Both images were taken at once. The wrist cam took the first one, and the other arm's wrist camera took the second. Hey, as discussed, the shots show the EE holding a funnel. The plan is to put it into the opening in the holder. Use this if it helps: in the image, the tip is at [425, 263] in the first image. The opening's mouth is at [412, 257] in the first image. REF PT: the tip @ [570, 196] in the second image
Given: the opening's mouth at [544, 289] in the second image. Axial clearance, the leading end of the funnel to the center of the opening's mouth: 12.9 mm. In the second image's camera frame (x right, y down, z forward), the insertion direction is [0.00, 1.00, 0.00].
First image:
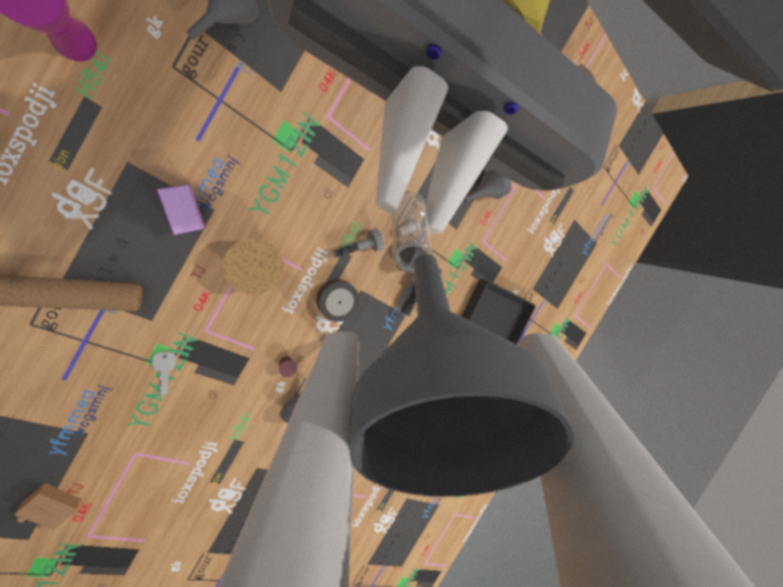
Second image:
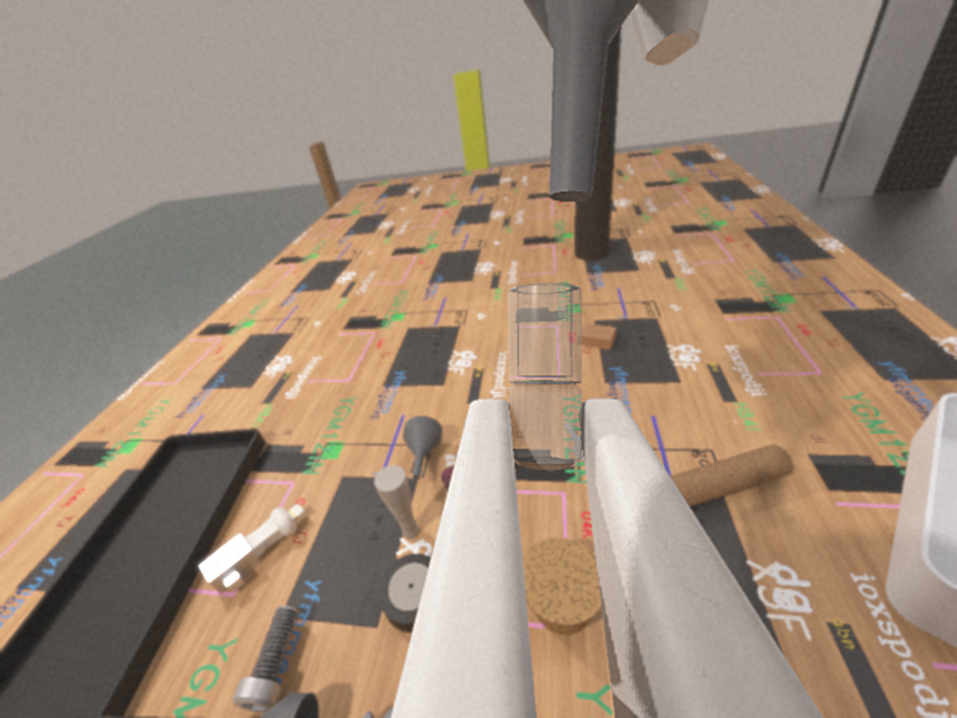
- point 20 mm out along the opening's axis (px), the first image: [416, 304]
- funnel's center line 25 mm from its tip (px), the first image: [436, 328]
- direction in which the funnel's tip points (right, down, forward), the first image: [0.00, -0.65, 0.76]
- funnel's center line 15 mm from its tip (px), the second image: [577, 94]
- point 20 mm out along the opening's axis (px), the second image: [543, 175]
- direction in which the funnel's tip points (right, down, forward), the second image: [-0.04, 0.99, 0.11]
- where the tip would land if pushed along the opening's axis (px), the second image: [570, 279]
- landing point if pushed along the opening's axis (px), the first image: [421, 234]
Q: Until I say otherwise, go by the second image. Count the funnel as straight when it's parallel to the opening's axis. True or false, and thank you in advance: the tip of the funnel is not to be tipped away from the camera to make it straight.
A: True
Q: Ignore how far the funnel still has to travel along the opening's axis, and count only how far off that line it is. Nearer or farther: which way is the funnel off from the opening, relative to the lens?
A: Nearer
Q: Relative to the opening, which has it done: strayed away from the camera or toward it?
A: toward
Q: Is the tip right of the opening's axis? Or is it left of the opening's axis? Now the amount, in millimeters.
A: 4.3 mm right
